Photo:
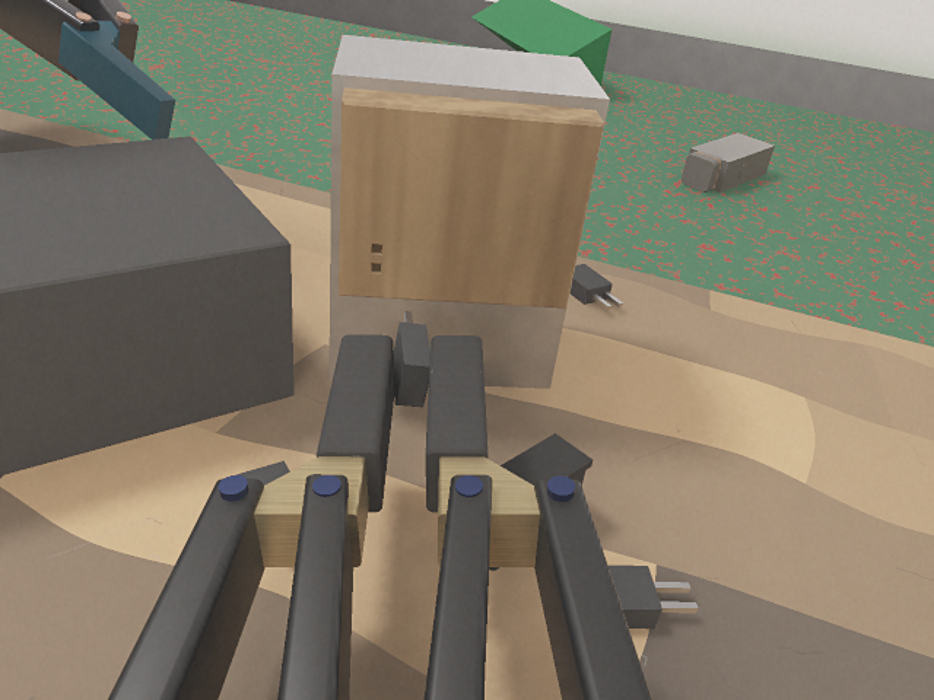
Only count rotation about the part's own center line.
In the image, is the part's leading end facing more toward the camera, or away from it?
away
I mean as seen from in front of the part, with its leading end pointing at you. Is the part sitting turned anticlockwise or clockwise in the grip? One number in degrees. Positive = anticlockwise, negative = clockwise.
+11.5
